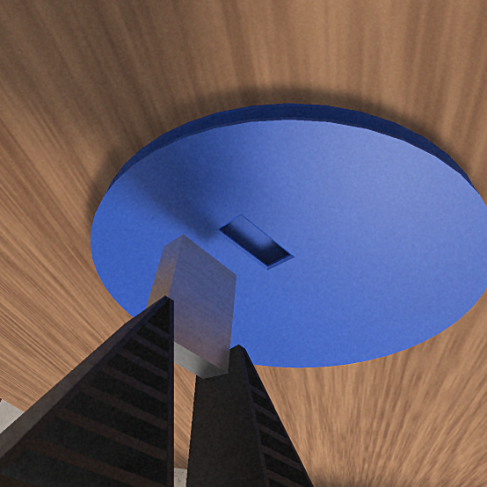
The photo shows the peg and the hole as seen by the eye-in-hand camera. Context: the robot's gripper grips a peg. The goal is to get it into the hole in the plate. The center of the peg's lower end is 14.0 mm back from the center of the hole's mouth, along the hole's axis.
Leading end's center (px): [200, 260]
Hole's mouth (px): [255, 244]
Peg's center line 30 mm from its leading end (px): [186, 340]
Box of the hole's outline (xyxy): [218, 216, 291, 268]
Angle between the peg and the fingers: 11.4 degrees
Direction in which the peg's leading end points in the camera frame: [0.18, -0.72, 0.68]
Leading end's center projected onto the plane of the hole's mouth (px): [206, 232]

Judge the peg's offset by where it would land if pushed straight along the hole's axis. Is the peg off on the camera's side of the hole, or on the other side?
the camera's side

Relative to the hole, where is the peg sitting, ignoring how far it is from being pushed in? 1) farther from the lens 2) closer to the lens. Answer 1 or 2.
2

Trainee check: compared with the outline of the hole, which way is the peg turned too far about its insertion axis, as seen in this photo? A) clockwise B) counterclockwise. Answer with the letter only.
A

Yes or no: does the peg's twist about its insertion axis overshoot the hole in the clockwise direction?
Yes
